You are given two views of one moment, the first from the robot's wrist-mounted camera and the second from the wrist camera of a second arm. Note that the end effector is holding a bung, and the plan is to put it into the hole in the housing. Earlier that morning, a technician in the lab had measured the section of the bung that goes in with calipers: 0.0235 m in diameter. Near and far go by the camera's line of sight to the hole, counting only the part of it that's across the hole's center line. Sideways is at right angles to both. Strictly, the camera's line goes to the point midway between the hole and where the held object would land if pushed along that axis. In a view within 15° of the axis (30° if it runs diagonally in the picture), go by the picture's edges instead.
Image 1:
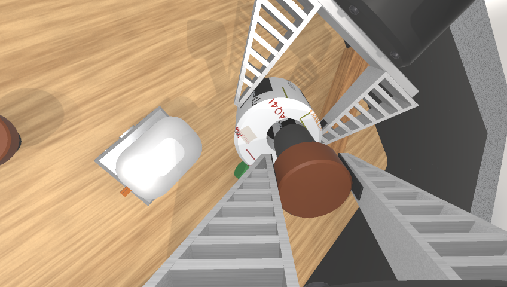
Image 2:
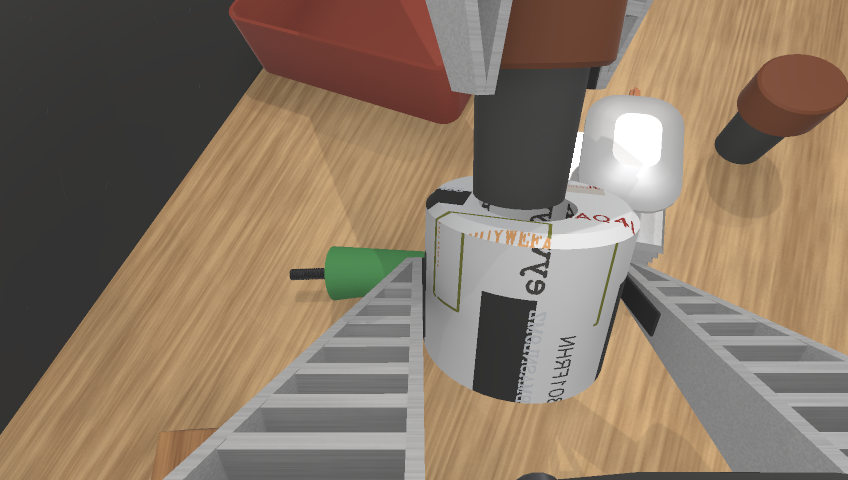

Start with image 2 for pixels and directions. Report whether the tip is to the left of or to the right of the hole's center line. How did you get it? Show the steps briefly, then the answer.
Tip at [517, 193], hole at [527, 204]
Gap along the axis ≈ 3.2 mm
Pushed straight in, it lands at [516, 205]
Its miss has a component of 10.6 px left
Scale that way ≈ 4.08 px/mm
Offset = 10.6 / 4.08 = 2.6 mm
Answer: left

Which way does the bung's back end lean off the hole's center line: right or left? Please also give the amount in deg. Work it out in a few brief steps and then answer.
Tip at [517, 193]
30 mm back along its center line: [531, 59]
If it were straight, that would be at [534, 59]
The difference has a component of 2.8 px left
At about 4.82 px/mm, that's 2.8 / 4.82 = 0.6 mm
Its back end leans asin(0.6 / 30) = 1° that way, so its tip points right
Answer: 1° left

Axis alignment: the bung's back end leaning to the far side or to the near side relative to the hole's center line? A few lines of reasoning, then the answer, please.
If it were straight, the bung would be seen about 73° from end-on
It's seen about 71° from end-on
Its back end leans 73 - 71 = 2° to the near side, so its tip points to the far side
Answer: near side

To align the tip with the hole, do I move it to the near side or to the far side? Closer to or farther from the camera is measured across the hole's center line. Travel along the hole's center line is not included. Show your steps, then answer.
Image 2: tip at [517, 193], hole at [527, 204]
Image 1: tip at [292, 140], hole at [286, 136]
Let g be the gap along the axis, d the offset away from image 2's camera, and s the offset to the right in image 2
s ≈ -2.6 mm
In image 2 it looks 2.5 mm out along the axis: 0.95 g + 0.31 d = 2.5
In image 1 it looks 2.5 mm across the axis (right is positive): -0.95 d - 0.3 s = 2.5
Solving: g = 3.2 mm, d = -1.8 mm
Answer: far side

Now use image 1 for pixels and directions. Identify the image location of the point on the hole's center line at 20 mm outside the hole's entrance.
[291, 154]

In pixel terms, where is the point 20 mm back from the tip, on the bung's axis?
[300, 159]

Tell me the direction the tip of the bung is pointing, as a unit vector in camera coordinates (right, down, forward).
[-0.06, -0.51, 0.86]

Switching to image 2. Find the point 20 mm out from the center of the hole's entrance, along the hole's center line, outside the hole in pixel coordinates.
[538, 122]

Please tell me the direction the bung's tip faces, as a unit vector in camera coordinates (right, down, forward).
[0.02, 0.89, 0.45]

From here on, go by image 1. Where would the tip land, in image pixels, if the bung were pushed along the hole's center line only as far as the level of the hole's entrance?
[291, 138]
